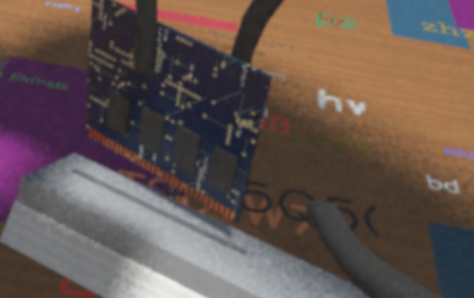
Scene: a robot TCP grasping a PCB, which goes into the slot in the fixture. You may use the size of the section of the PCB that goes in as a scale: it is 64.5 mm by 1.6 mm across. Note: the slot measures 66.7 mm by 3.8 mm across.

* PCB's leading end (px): (157, 175)
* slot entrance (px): (155, 209)
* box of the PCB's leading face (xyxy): [87, 133, 235, 221]
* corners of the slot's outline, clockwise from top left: (70, 171), (75, 168), (248, 251), (244, 255)
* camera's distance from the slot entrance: 25.1 cm
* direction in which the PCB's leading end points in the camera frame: [-0.09, 0.78, 0.62]
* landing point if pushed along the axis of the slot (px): (151, 197)
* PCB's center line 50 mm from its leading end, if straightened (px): (197, 34)
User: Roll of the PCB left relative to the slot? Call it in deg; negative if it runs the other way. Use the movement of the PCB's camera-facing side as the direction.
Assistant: 8
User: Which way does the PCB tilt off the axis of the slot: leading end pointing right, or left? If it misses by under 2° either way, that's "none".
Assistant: right
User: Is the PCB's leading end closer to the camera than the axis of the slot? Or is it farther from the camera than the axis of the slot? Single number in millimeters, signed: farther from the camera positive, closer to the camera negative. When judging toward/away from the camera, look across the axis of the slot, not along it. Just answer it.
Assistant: 8
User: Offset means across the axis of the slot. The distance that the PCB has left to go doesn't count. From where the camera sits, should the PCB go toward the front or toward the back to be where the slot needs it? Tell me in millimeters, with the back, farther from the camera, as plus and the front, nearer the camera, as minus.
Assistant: -8 mm
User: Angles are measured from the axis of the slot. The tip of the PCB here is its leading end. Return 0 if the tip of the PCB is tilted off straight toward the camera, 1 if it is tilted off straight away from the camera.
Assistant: 1
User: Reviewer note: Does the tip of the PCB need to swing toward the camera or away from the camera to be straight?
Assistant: The tip needs to swing 17° toward the camera.
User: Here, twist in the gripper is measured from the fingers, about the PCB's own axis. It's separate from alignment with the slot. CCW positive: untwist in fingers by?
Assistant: +13°
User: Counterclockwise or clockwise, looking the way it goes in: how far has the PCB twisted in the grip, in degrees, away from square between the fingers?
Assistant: clockwise, 13 degrees
